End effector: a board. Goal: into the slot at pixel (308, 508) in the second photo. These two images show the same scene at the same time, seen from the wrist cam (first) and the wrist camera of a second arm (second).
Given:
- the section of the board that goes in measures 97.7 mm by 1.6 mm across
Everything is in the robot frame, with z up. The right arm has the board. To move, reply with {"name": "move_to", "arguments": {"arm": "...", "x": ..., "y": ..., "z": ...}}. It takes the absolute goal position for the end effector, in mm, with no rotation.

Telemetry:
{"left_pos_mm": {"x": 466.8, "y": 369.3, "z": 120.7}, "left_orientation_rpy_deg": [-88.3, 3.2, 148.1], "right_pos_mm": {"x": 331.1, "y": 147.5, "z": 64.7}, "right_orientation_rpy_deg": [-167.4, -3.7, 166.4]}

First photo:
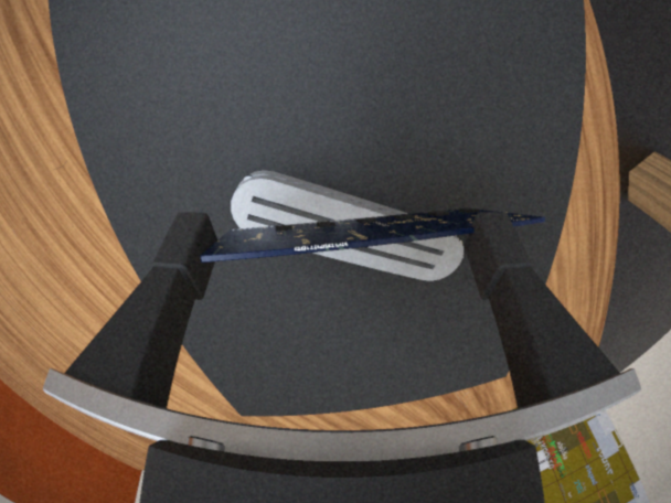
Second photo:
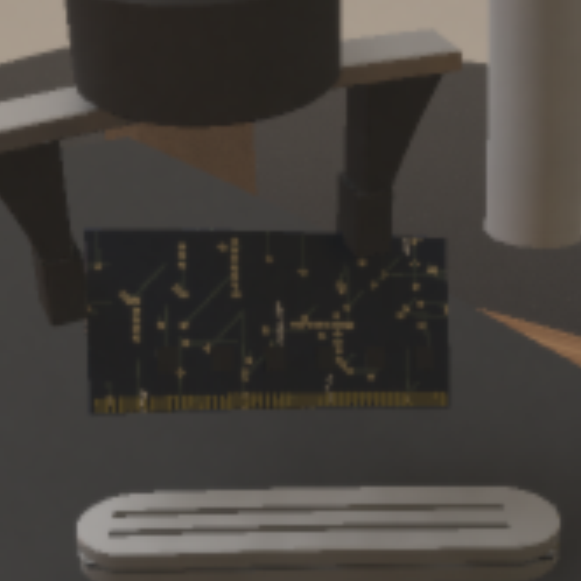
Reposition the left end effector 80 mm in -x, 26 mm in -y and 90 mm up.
{"name": "move_to", "arguments": {"arm": "left", "x": 386.8, "y": 343.3, "z": 210.7}}
